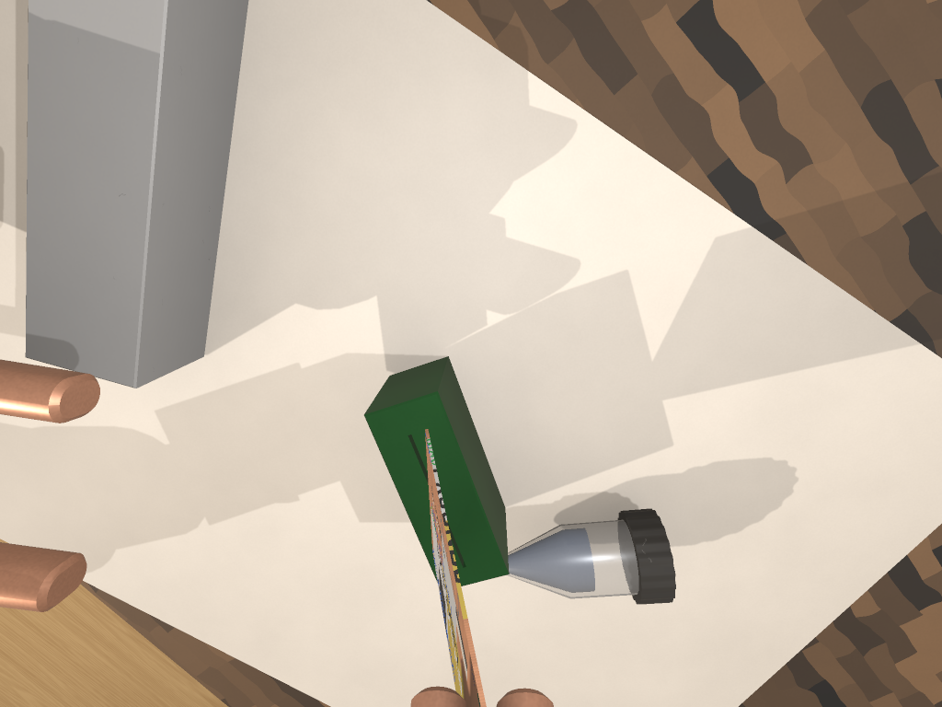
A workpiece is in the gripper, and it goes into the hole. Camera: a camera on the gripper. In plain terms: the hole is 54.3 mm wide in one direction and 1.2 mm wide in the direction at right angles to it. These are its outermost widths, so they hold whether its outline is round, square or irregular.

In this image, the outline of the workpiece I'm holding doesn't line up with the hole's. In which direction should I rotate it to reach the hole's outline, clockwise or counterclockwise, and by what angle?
Counterclockwise, 18.1°.
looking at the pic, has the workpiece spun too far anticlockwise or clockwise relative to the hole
clockwise
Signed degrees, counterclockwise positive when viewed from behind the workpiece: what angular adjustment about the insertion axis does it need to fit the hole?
+18.1
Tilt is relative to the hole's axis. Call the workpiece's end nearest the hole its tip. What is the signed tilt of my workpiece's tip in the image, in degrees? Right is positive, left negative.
-16.7°
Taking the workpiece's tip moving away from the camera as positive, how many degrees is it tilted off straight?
-12.3°
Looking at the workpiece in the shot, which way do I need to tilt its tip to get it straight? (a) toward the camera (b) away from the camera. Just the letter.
b
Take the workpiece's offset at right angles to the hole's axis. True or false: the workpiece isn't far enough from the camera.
True
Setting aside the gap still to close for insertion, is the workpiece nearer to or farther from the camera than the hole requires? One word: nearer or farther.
nearer
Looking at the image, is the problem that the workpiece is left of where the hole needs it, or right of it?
It's left of it.
